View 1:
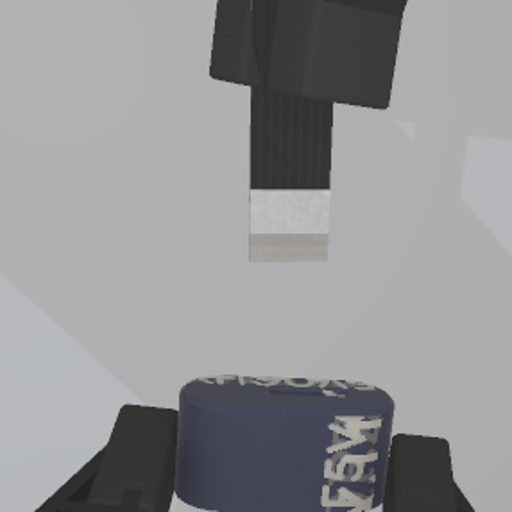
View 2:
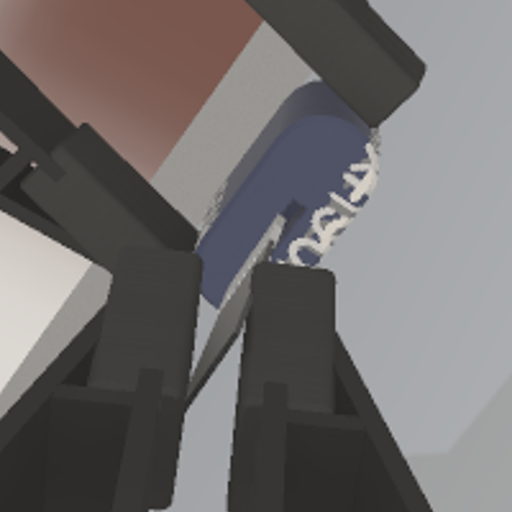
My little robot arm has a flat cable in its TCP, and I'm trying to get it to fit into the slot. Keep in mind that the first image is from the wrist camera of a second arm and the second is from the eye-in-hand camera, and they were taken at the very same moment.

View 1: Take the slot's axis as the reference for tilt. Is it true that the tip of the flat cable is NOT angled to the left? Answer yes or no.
yes
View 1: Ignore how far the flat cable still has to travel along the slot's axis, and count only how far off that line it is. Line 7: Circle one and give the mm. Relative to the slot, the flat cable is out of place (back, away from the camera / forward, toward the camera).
Forward, toward the camera, 4.8 mm
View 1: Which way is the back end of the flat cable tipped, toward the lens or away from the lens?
Toward the lens
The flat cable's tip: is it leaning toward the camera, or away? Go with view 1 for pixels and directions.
away
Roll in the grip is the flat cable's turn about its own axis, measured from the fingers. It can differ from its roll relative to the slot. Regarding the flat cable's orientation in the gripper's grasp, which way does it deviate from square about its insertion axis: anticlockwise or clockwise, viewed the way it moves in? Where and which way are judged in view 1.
Clockwise
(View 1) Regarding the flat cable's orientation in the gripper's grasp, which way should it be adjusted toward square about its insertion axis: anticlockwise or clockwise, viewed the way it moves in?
Anticlockwise
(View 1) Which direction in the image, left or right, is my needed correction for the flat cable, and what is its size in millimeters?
Right, 4.4 mm
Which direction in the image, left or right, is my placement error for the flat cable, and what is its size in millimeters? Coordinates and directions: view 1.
Left, 4.4 mm
